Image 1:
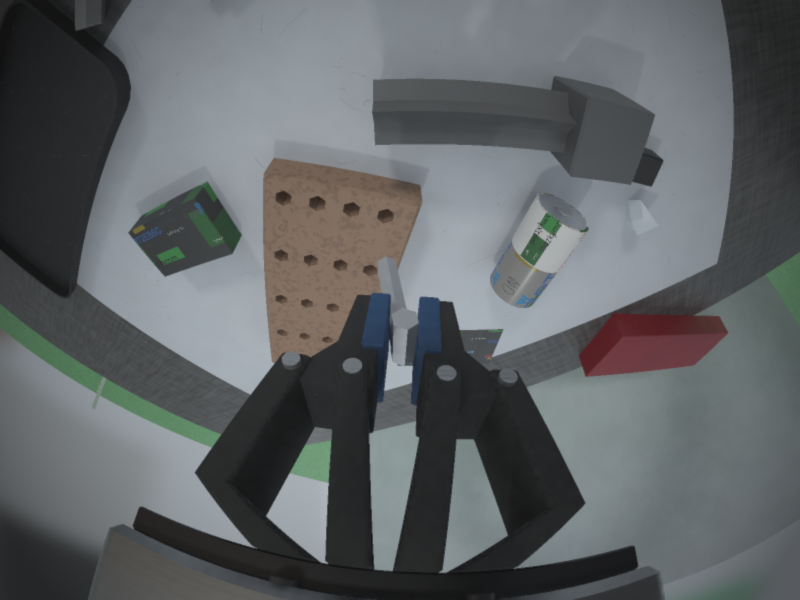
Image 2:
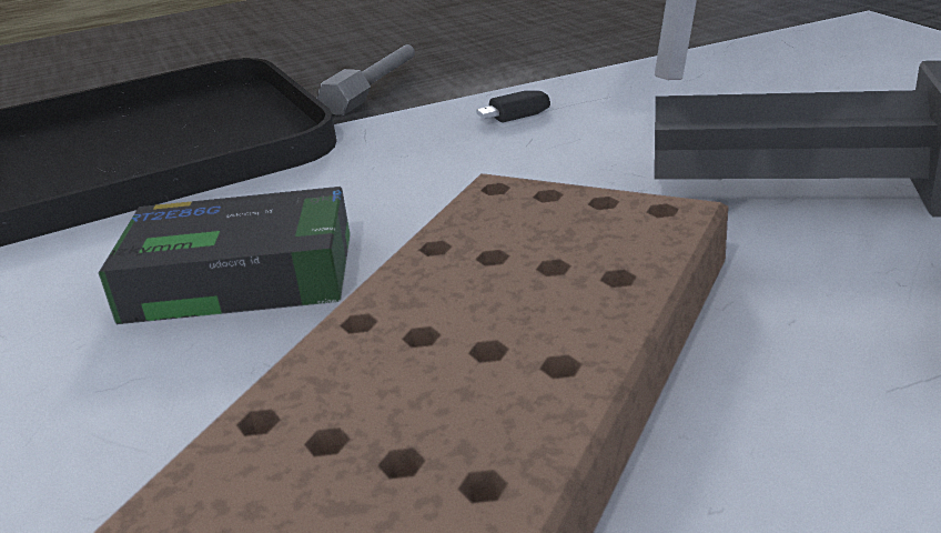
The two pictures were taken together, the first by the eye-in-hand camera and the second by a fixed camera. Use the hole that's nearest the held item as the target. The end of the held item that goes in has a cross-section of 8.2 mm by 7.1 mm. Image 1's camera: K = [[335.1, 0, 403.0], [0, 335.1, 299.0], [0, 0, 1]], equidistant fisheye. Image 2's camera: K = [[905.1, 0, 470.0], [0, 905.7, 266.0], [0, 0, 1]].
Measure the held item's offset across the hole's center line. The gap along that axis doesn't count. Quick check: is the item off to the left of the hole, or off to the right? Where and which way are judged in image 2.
It's off to the right.

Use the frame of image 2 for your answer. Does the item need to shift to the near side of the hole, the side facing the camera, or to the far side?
near

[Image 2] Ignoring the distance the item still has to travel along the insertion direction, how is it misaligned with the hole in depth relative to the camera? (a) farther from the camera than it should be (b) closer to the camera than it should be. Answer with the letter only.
a

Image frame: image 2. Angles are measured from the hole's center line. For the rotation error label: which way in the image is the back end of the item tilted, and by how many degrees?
Right, 8°
